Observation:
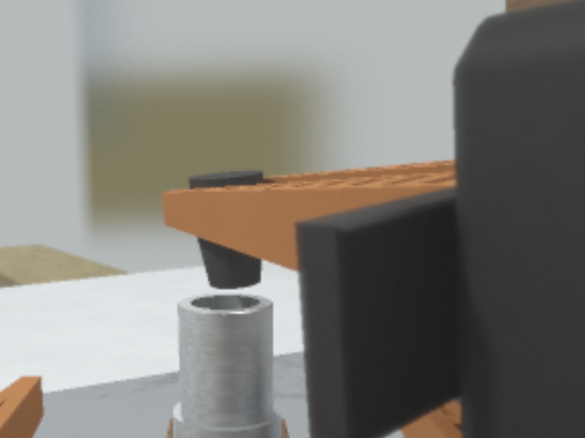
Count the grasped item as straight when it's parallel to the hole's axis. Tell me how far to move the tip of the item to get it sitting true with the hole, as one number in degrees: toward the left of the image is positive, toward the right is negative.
4°
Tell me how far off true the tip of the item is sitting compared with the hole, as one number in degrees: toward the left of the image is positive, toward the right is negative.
-4°
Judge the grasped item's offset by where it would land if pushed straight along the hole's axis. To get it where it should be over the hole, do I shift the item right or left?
left
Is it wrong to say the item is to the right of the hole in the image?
No
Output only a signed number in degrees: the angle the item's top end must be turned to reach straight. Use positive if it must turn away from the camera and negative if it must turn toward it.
3
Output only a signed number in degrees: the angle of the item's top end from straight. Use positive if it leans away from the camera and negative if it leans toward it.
-3
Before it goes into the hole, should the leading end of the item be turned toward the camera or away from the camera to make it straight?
toward
